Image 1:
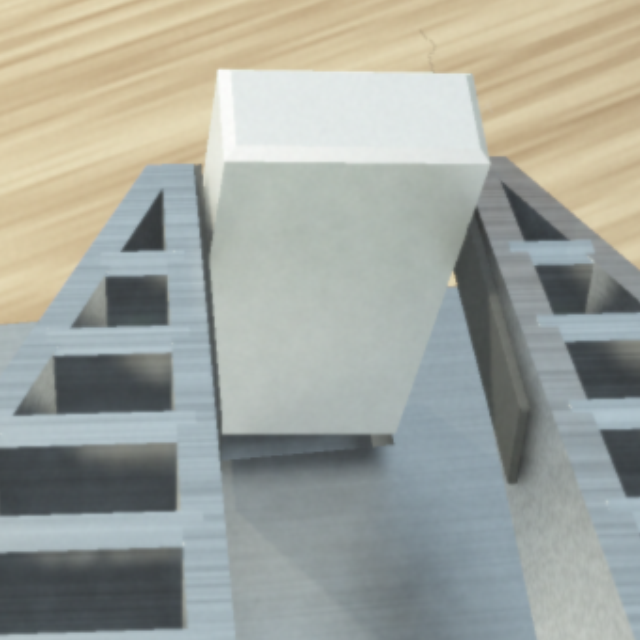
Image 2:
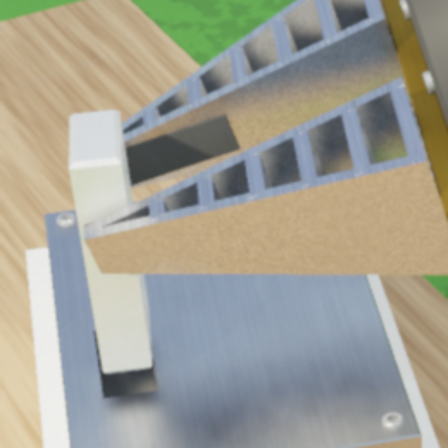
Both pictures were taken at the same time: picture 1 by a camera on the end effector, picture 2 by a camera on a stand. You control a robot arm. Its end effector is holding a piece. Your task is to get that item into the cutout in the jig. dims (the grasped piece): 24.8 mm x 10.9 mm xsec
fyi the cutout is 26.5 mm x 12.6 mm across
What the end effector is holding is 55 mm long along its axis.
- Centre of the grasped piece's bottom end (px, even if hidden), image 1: (284, 396)
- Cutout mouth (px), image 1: (276, 406)
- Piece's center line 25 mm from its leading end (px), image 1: (312, 281)
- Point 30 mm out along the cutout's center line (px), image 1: (291, 273)
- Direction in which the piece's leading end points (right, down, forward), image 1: [-0.07, 0.66, 0.75]
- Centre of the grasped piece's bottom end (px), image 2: (127, 343)
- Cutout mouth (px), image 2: (125, 359)
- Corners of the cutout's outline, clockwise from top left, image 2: (93, 330), (147, 322), (158, 389), (102, 398)
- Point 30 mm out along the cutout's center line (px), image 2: (110, 254)
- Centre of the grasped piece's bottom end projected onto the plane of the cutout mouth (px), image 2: (129, 357)
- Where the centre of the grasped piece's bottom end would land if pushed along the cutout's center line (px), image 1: (282, 413)

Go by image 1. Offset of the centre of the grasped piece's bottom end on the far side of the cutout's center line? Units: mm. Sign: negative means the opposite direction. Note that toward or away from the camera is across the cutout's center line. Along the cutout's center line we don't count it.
-1

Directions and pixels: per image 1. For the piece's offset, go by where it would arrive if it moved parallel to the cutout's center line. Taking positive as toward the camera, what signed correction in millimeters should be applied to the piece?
-1 mm

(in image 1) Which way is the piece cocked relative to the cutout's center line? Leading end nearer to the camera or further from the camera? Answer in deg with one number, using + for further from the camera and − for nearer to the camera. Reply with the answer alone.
-1

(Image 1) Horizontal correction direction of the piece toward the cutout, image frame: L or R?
L

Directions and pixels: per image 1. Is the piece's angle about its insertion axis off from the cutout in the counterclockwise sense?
No.

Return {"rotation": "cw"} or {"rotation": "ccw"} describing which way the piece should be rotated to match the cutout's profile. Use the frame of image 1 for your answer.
{"rotation": "ccw"}

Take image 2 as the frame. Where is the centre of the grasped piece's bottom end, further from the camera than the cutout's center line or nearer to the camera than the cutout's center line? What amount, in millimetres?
1 mm further

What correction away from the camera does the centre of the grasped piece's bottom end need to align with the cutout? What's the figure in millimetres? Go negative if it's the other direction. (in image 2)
-1
